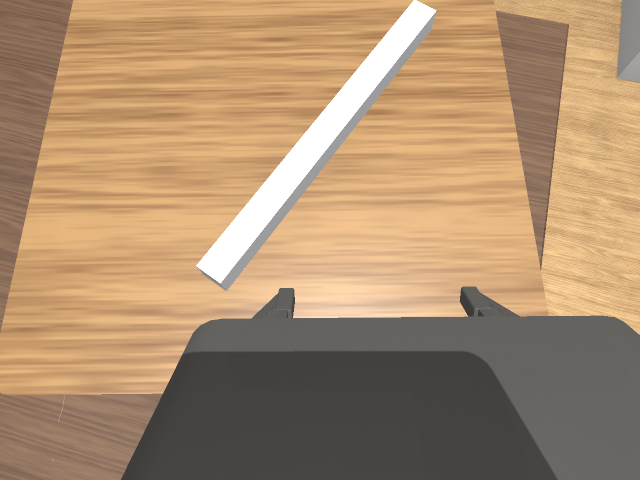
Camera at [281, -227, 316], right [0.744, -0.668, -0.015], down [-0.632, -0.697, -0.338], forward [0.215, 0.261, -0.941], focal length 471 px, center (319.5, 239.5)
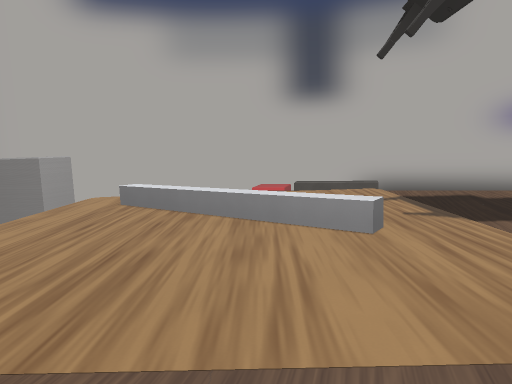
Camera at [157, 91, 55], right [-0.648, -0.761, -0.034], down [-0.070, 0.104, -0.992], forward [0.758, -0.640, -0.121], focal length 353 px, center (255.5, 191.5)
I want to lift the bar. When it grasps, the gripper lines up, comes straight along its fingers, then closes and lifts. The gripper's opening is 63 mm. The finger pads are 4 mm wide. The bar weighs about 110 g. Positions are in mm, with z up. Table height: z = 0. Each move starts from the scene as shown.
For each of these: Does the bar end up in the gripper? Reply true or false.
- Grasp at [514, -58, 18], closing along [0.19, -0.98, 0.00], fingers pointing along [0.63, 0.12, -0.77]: true
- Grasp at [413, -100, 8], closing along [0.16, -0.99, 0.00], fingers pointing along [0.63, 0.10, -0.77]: true
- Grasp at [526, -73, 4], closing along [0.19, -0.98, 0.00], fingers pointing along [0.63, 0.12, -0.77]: true
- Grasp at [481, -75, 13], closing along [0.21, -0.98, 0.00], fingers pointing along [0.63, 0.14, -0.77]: true
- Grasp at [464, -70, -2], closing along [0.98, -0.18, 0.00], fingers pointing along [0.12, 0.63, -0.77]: false
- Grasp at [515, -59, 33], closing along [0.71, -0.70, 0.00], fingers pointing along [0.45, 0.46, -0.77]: false
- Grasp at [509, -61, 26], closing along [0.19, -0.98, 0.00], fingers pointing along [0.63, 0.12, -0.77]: false
